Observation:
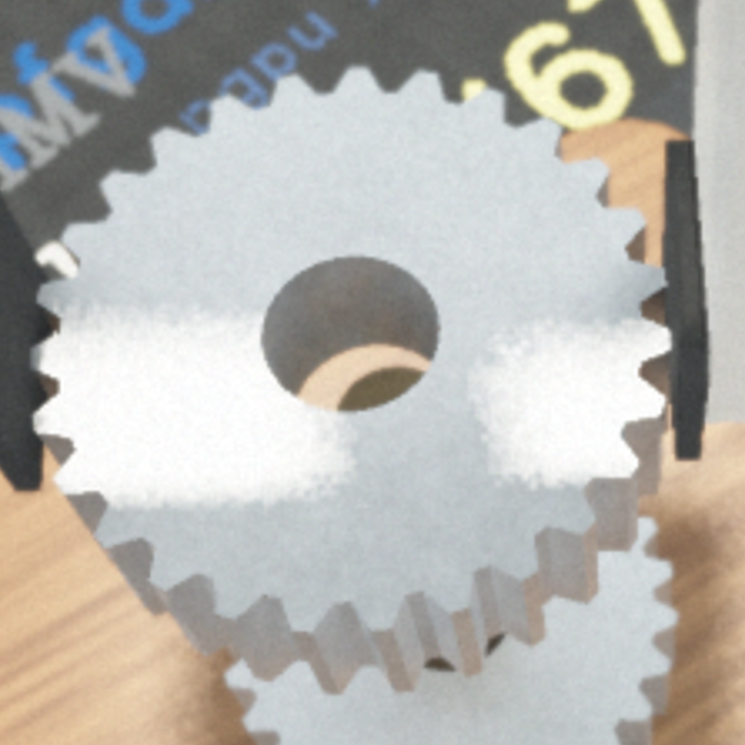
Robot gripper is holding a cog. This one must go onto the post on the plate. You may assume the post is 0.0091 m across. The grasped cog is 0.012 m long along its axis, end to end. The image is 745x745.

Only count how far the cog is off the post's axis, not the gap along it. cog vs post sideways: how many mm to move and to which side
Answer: 1.4 mm, right
